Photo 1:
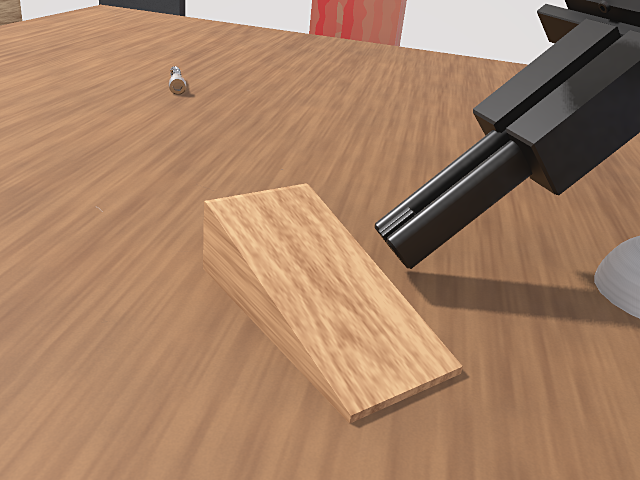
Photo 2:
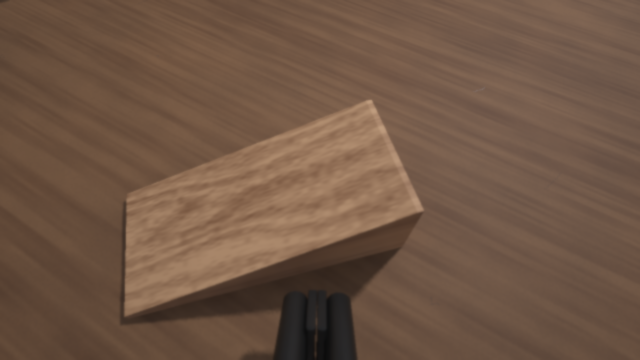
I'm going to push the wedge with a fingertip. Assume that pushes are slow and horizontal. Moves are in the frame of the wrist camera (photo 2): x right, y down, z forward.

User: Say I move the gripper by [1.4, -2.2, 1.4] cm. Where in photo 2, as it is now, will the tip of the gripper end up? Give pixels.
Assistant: [360, 230]

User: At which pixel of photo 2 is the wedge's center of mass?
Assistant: [294, 201]

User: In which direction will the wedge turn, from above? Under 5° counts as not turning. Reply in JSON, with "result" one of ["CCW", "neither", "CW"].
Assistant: {"result": "CCW"}
